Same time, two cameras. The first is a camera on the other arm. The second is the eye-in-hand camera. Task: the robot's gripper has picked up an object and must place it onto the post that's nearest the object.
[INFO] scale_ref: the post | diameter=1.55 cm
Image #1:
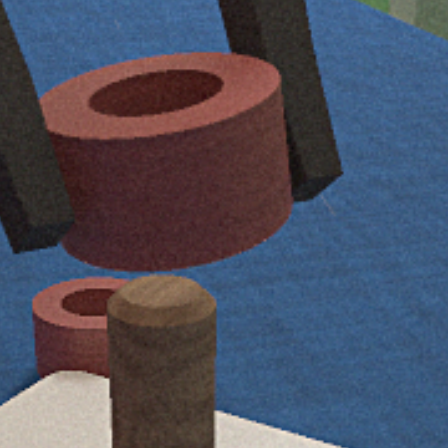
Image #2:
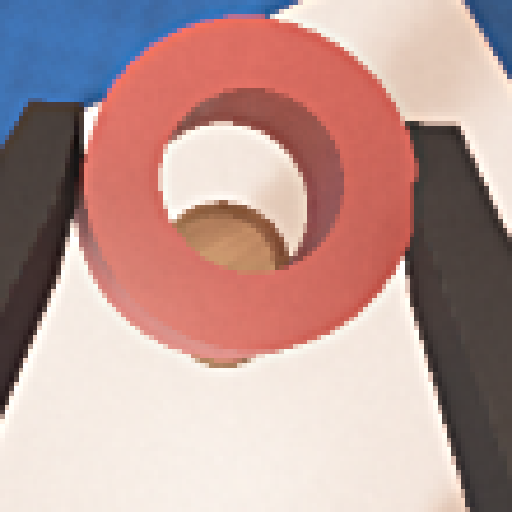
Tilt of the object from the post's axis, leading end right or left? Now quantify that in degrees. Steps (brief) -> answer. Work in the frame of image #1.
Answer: Leading end at (175,219)
10 mm back along its center line: (164,147)
If it were straight, that would be at (174,144)
The difference has a component of 10.5 px left
At about 7.84 px/mm, that's 10.5 / 7.84 = 1.3 mm
Its tail end leans asin(1.3 / 10) = 7° that way, so its leading end points right
Answer: Right, 7°
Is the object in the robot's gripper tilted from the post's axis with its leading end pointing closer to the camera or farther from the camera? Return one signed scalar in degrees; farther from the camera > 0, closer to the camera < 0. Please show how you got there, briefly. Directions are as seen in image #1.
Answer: If it were straight, the object would be seen about 70° from end-on
It's seen about 67° from end-on
Its tail end leans 70 - 67 = 3° closer to the camera, so its leading end points farther from the camera
Answer: 3
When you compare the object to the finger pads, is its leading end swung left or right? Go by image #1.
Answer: Right
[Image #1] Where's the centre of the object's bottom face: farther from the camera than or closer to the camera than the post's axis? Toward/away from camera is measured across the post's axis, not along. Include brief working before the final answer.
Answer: Leading end at (175,219), post at (161,290)
Gap along the axis ≈ 12.2 mm
Pushed straight on, it lands at (176,303)
Its miss has a component of 13.4 px closer to the camera
Scale that way ≈ 2.91 px/mm
Offset = 13.4 / 2.91 = 4.6 mm
Answer: Closer
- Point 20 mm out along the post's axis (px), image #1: (158,150)
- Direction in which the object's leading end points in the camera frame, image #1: [0.13, 0.84, 0.53]
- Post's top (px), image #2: (221,268)
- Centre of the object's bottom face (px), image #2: (225,205)
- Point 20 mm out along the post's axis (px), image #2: (220,245)
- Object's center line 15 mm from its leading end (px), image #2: (249,182)
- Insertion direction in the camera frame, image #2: [0.02, 0.27, 0.96]
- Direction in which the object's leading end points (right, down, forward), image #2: [-0.13, 0.26, 0.96]
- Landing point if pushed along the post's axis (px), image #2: (225,222)
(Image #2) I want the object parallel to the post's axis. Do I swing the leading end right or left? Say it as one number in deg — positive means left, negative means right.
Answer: -9
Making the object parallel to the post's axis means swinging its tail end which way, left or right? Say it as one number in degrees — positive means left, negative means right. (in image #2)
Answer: 9
